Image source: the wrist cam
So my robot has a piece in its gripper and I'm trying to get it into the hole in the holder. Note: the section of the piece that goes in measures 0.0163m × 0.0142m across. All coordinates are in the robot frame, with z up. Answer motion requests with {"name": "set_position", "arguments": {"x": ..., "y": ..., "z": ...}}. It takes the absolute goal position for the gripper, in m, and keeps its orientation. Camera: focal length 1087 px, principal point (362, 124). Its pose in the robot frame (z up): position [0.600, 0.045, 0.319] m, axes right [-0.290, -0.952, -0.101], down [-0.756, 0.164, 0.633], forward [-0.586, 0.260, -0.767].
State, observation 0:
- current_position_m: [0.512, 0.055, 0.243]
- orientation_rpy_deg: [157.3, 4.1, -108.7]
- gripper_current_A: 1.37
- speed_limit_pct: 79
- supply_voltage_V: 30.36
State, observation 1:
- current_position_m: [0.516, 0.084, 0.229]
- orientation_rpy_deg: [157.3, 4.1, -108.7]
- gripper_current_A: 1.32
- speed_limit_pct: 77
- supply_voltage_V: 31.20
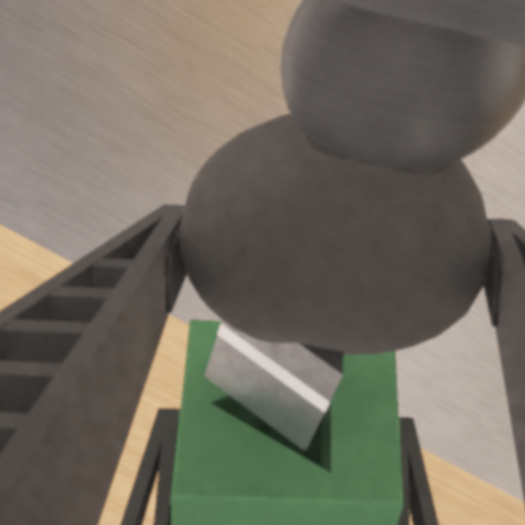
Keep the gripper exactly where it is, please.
{"name": "set_position", "arguments": {"x": 0.516, "y": 0.084, "z": 0.229}}
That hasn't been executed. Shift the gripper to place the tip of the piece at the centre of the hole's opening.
{"name": "set_position", "arguments": {"x": 0.513, "y": 0.083, "z": 0.229}}
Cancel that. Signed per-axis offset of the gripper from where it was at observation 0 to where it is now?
[0.004, 0.029, -0.014]
